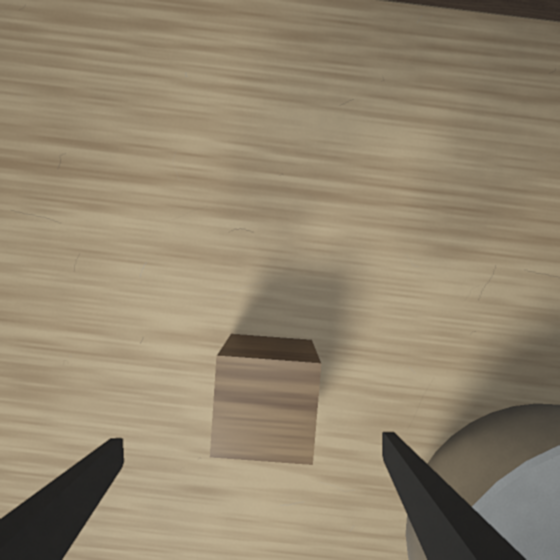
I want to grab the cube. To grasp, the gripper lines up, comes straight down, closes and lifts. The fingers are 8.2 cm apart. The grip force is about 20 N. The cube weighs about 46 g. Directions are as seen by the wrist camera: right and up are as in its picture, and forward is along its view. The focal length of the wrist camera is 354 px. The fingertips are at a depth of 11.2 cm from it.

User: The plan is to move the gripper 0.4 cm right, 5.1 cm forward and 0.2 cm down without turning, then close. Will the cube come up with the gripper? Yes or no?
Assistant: Yes
